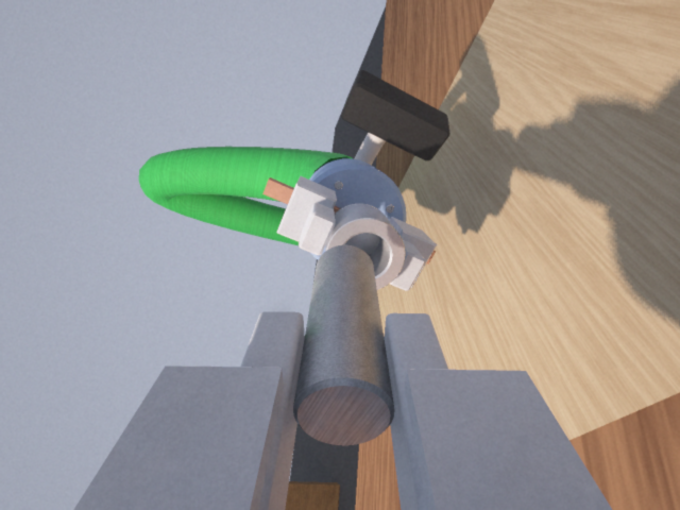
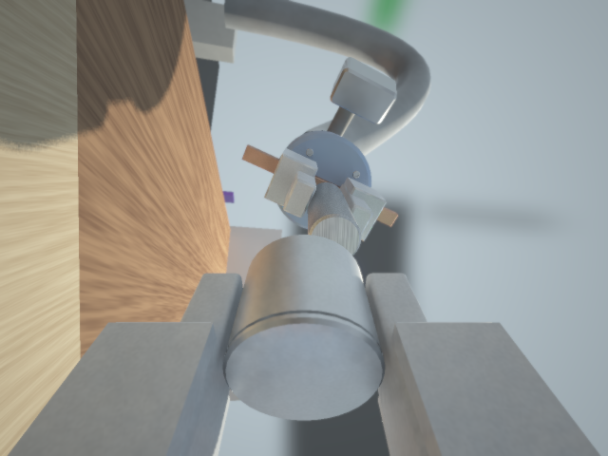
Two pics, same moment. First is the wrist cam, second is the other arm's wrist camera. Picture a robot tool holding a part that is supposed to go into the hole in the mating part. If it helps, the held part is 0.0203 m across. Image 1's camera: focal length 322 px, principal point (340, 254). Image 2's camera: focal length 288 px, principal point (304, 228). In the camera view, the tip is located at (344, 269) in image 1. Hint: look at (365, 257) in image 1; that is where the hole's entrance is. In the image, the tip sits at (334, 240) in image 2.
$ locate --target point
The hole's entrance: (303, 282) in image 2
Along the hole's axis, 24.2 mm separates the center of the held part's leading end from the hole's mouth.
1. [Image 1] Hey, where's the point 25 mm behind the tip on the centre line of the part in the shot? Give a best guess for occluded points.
(344, 314)
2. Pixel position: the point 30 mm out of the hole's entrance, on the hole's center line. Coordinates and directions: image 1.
(376, 288)
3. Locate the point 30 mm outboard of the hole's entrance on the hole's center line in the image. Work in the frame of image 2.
(303, 232)
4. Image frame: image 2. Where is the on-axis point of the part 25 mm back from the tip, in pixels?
(329, 218)
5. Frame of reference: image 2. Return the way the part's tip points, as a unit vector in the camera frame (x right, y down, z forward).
[-0.01, 0.36, -0.93]
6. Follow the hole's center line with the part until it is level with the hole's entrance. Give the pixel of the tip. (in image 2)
(342, 282)
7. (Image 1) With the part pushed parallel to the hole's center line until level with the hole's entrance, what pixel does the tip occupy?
(341, 246)
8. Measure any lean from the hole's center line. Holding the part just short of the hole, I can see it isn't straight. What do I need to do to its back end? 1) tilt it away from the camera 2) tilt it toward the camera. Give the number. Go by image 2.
2
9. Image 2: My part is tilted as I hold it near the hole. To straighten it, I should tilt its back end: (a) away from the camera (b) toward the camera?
b
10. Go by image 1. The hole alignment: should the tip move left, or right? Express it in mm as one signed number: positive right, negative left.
9.0
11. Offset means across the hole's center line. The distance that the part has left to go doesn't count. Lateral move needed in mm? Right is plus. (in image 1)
9.0 mm
